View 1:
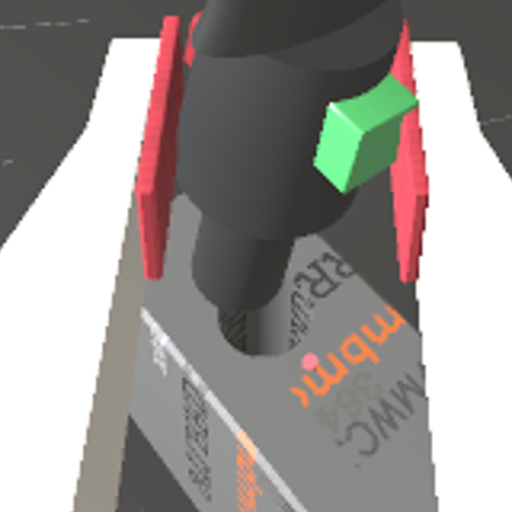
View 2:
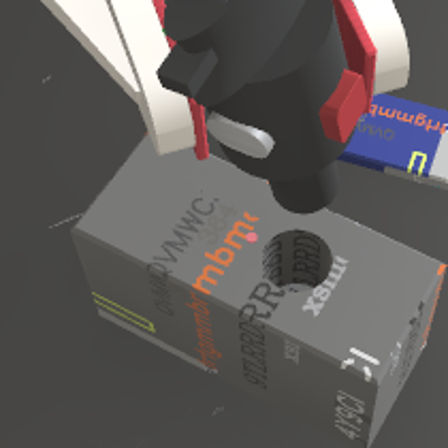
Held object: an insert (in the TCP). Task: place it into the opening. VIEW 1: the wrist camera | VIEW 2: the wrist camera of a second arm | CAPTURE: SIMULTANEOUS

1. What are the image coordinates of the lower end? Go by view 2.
(306, 185)

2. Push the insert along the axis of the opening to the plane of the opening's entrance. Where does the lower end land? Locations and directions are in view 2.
(305, 233)

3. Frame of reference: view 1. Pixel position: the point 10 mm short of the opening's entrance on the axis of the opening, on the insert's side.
(264, 264)

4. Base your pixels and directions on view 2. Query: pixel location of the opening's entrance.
(296, 260)

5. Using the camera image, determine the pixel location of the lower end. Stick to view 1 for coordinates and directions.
(237, 271)

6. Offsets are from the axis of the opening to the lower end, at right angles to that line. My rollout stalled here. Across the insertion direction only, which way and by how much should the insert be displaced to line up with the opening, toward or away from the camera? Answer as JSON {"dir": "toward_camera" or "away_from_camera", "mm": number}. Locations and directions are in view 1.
{"dir": "away_from_camera", "mm": 4}

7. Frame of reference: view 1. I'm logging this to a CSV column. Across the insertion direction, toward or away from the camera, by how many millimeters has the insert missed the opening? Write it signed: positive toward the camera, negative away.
4

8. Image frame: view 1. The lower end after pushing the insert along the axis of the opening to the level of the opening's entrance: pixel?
(238, 345)

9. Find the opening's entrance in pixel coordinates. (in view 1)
(264, 312)

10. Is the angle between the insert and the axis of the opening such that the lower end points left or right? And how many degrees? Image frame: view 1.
10° left

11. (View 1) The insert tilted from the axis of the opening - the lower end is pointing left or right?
left

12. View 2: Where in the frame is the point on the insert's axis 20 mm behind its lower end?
(285, 116)

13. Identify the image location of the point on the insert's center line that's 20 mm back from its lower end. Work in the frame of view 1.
(267, 155)

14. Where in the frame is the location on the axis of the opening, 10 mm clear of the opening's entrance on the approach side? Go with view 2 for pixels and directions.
(297, 229)

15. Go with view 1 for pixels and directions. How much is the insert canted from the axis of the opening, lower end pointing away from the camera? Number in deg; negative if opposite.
-1

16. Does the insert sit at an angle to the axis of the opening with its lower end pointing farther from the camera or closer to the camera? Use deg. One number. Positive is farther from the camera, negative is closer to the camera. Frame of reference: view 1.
-1

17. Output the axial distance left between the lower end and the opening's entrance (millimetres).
15

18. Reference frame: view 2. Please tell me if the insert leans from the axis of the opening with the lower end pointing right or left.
right

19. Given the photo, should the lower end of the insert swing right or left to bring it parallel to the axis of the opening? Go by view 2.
left
